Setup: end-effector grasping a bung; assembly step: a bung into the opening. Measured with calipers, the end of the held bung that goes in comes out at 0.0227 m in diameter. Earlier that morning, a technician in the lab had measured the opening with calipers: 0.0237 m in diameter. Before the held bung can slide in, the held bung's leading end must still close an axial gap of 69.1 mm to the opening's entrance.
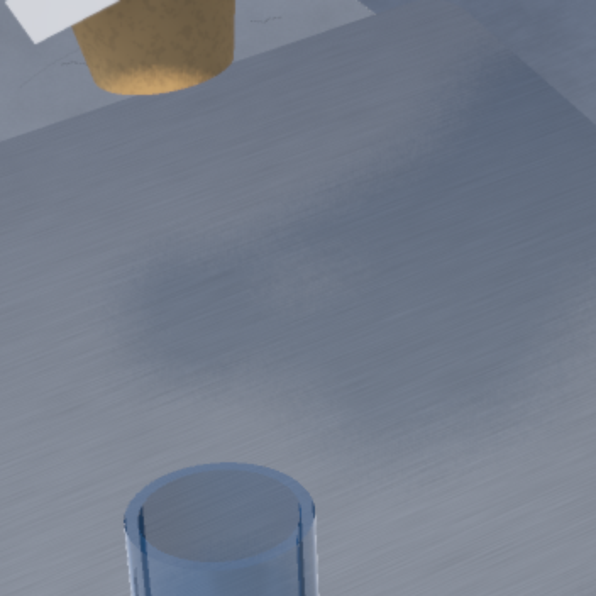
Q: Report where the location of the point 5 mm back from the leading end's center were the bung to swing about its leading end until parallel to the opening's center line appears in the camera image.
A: [160, 29]

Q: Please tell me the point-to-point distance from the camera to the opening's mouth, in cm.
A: 29.5 cm

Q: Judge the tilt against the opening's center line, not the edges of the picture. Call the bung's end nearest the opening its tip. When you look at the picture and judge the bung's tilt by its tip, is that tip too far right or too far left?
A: The tip is too far right.

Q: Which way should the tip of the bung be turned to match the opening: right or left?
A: Left

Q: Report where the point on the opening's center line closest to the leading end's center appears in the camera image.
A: [186, 64]

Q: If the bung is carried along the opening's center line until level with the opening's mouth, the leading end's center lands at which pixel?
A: [199, 516]

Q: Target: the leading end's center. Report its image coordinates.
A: [163, 66]

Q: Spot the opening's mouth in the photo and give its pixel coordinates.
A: [219, 514]

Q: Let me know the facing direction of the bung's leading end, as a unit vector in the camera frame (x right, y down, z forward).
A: [0.14, 0.85, 0.51]

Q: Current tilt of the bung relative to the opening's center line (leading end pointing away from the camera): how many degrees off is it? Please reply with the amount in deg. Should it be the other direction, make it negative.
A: -1

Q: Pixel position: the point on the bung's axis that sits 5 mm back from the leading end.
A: [156, 29]
